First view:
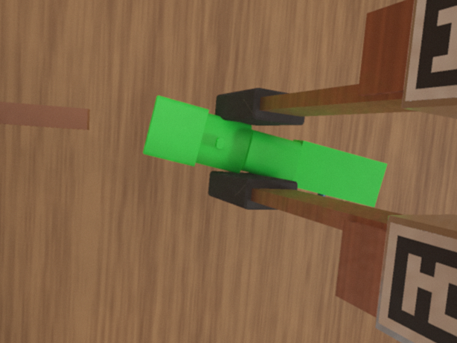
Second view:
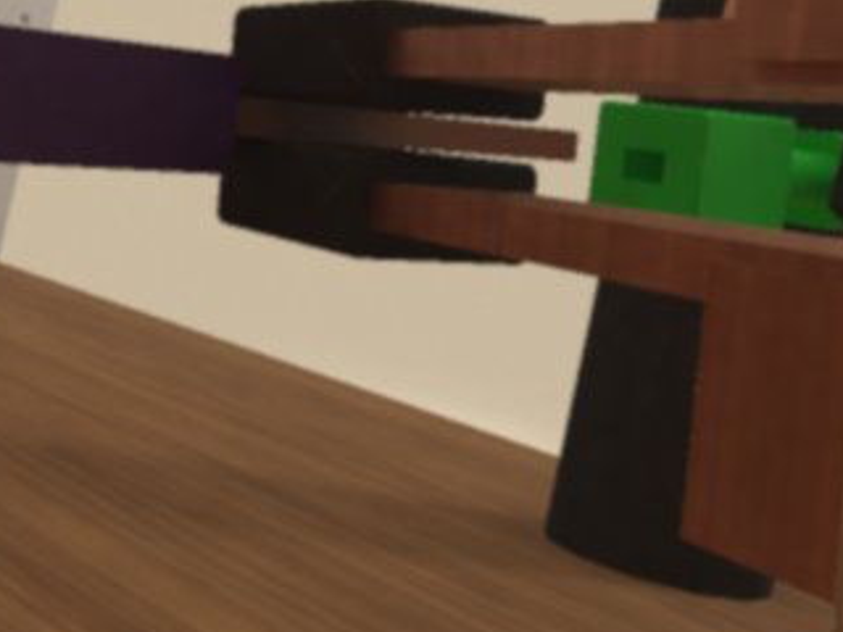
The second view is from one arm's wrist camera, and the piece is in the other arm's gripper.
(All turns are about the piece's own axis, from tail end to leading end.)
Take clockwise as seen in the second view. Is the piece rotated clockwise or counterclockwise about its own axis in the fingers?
Clockwise
